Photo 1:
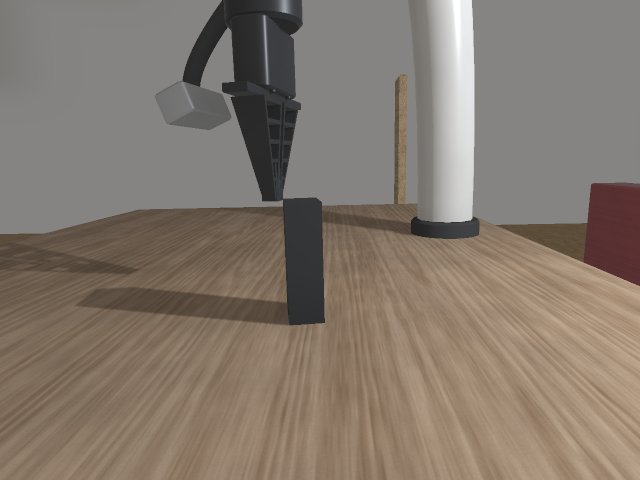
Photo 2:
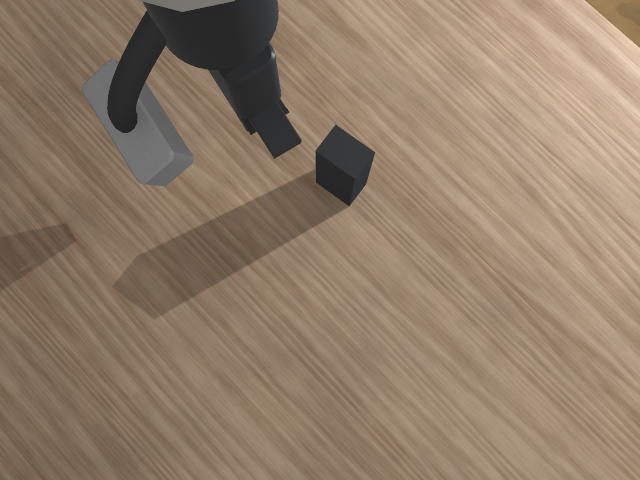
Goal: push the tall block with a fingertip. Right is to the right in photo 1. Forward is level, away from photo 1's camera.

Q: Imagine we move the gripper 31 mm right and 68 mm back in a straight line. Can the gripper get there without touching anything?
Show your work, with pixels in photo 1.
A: Path of the gripper's tip: (272, 200) to (309, 210)
Height above the table: 72 mm to 72 mm
After 42 mm, a finger hits the tall block at (295, 198).
Answer: No.
